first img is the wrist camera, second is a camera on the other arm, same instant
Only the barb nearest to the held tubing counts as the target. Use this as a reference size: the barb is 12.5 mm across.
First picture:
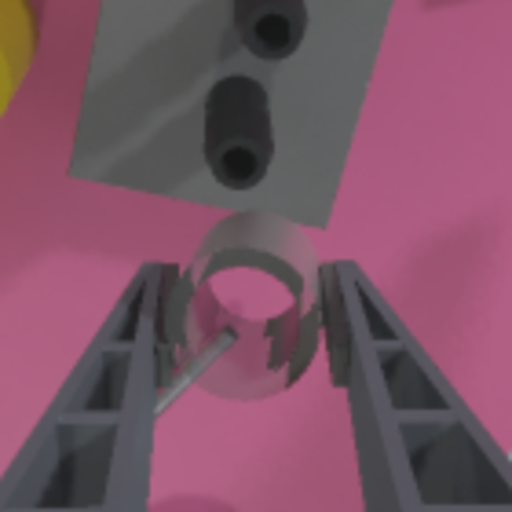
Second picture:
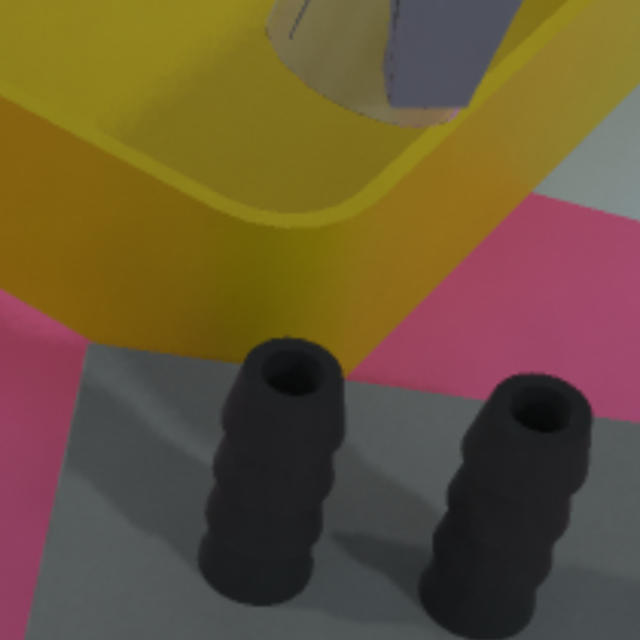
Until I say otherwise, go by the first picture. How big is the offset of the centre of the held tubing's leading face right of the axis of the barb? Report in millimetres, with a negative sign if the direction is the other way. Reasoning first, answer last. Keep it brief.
Leading end at [255, 273], barb at [239, 164]
Gap along the axis ≈ 37.1 mm
Pushed straight on, it lands at [249, 163]
Its miss has a component of 10.7 px right
Scale that way ≈ 5.89 px/mm
Offset = 10.7 / 5.89 = 1.8 mm
Answer: 1.8
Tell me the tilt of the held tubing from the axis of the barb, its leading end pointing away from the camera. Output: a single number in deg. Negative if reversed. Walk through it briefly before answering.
If it were straight, the held tubing would be seen about 30° from end-on
It's seen about 13° from end-on
Its tail end leans 30 - 13 = 17° toward the camera, so its leading end points away from the camera
Answer: 17
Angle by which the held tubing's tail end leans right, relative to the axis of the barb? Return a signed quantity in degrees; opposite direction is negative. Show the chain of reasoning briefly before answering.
Leading end at [255, 273]
20 mm back along its center line: [245, 311]
If it were straight, that would be at [260, 358]
The difference has a component of 12.7 px left
At about 8.54 px/mm, that's 12.7 / 8.54 = 1.5 mm
Its tail end leans asin(1.5 / 20) = 4° that way, so its leading end points right
Answer: -4
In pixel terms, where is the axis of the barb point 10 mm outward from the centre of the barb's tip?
[240, 189]
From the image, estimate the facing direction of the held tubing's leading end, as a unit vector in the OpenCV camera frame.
[0.09, -0.06, 0.99]
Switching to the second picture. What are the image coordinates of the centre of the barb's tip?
[293, 372]
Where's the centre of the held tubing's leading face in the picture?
[362, 64]
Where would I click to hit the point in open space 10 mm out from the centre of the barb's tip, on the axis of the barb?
[308, 295]
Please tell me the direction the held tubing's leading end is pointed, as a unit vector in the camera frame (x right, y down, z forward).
[-0.31, 0.66, 0.68]
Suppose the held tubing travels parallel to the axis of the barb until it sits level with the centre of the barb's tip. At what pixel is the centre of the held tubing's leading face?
[296, 386]
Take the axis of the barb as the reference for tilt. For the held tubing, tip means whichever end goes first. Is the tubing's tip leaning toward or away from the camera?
It's leaning toward the camera.
